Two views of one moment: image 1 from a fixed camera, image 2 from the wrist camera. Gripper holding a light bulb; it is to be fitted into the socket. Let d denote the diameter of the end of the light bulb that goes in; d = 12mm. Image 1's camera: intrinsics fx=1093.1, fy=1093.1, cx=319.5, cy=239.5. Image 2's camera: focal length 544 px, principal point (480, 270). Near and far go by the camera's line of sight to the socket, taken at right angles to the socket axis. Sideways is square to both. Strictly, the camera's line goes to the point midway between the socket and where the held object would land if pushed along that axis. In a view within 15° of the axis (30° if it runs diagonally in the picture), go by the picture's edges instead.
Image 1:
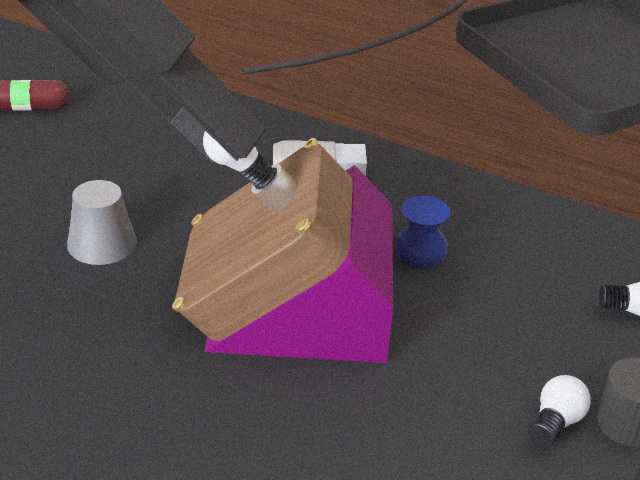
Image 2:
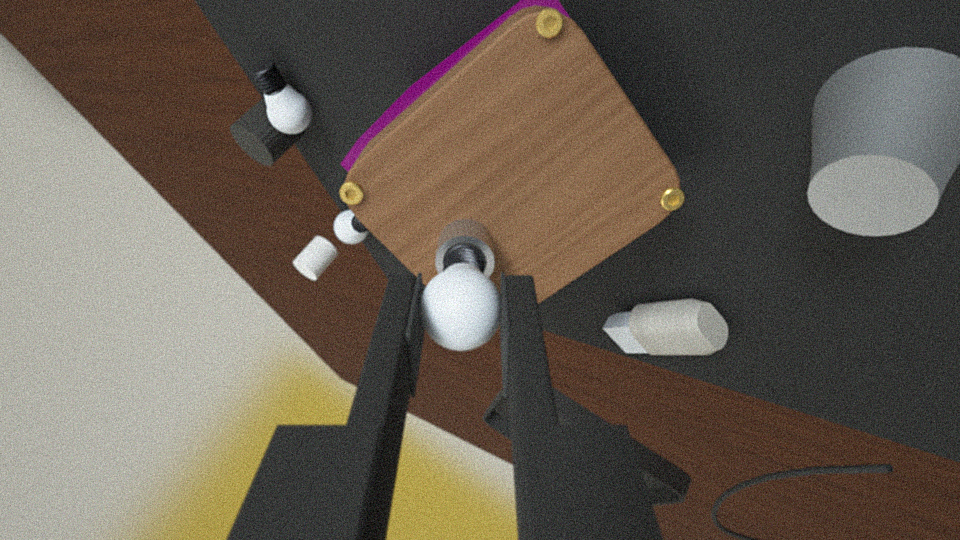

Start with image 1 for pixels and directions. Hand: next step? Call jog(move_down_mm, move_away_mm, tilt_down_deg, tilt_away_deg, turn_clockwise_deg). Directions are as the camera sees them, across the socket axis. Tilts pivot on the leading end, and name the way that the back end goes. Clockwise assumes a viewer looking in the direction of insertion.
jog(-0.2, 0.3, 0, 0, 0)
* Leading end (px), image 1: (265, 178)
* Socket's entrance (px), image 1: (266, 178)
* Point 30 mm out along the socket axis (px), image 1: (220, 133)
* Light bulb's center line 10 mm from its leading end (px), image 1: (250, 164)
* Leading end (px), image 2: (463, 261)
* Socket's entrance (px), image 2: (464, 262)
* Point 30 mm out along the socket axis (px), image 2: (461, 320)
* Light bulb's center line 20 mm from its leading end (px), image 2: (462, 297)
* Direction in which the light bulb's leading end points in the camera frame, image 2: [0.00, -0.48, 0.88]
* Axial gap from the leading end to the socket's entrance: 0.2 mm
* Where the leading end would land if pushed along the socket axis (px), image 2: (464, 261)
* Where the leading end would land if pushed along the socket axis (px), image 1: (266, 179)
